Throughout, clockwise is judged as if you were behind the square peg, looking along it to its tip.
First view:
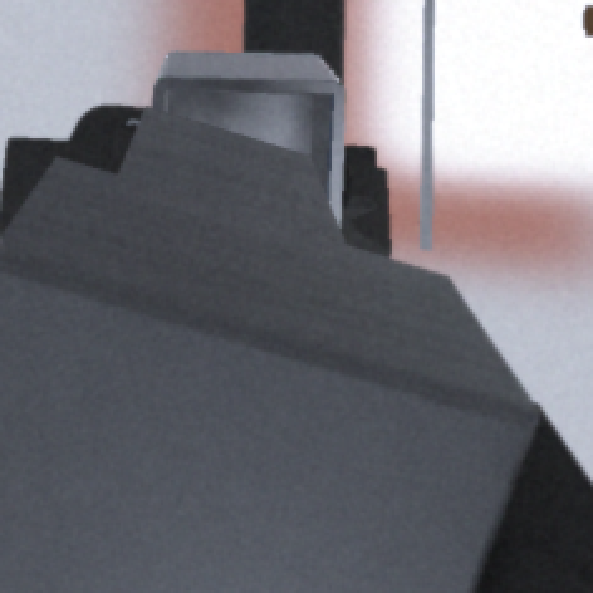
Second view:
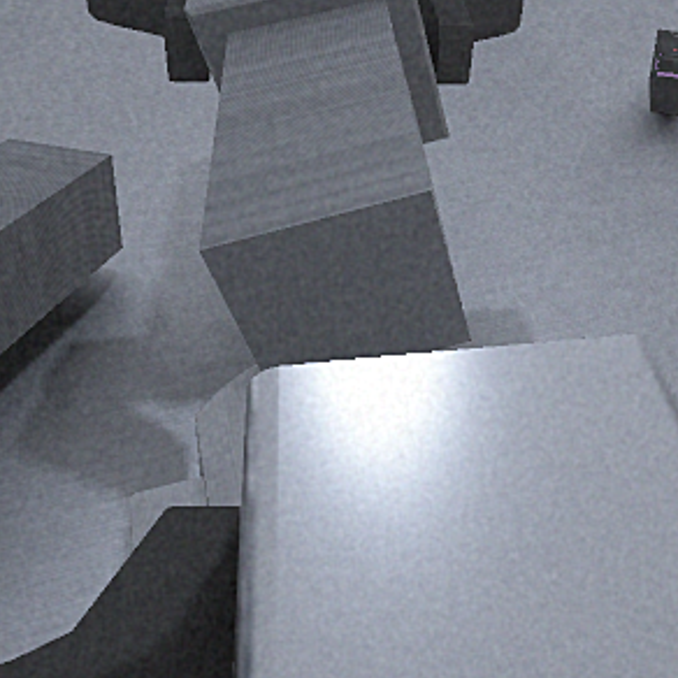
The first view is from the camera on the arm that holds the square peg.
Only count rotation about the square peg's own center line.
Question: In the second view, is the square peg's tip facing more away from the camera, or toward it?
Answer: Toward
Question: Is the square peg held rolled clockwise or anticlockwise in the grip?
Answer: Clockwise
